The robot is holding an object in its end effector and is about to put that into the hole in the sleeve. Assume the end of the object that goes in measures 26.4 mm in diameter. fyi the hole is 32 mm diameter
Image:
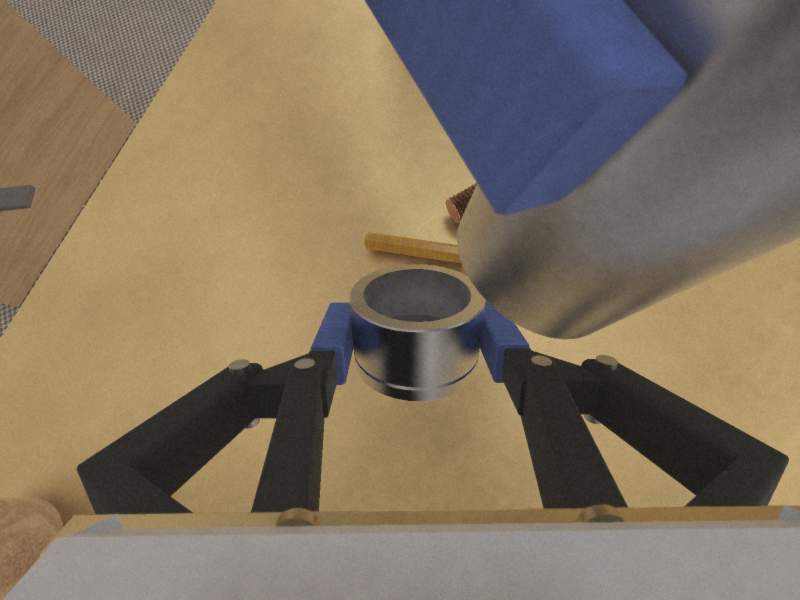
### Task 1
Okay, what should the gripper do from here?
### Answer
Tilt the object's back end 22° to the left and 24° further from the camera, pivoting on its leading end. Shift the object 23.3 mm to the left and 42.2 mm further from the camera. Then guide it straight in.
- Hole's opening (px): (417, 292)
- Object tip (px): (535, 261)
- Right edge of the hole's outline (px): (471, 296)
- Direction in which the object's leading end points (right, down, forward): [-0.29, 0.51, 0.81]
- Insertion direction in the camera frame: [0.01, 0.86, 0.50]
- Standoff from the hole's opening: 30.5 mm
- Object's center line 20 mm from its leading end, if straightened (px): (562, 118)
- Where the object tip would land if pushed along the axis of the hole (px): (508, 405)
